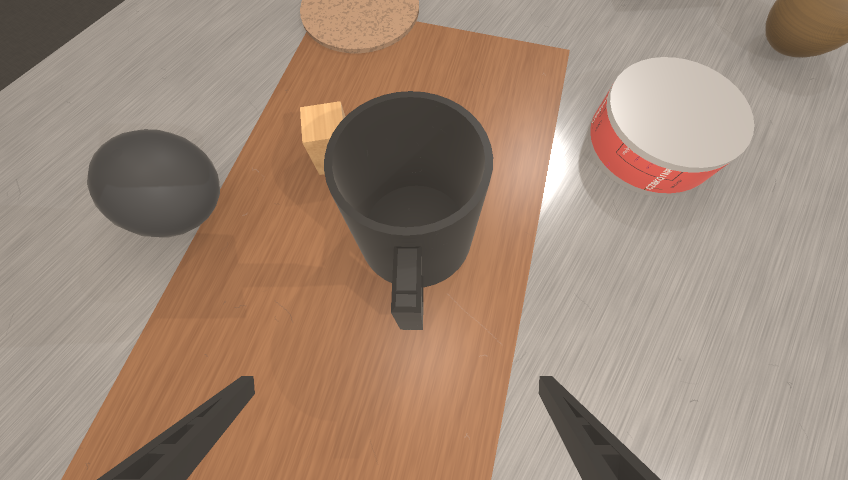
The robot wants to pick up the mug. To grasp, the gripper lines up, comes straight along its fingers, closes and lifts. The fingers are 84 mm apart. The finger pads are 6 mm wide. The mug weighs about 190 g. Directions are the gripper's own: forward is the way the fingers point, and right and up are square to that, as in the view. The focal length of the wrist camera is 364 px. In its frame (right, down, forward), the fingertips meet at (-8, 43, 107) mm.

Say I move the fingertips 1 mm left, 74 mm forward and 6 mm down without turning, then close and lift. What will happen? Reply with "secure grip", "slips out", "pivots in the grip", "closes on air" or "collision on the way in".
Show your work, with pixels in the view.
Open fingertips: (323, 315) and (492, 314)
Their height above the table: 34 mm
Way in: clear.
The fingers overlap it by 15 mm from their tips.
Width at the pads: 11 mm
Once gripped, the pads press on it head-on.
Weight: about 190 g
Center of mass: (412, 218)
The pads can hold that.
Answer: secure grip

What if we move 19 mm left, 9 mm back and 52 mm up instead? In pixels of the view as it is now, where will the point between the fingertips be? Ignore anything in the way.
(311, 210)

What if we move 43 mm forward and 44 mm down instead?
(406, 426)

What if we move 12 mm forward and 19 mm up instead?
(398, 310)

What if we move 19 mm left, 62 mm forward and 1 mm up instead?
(366, 310)
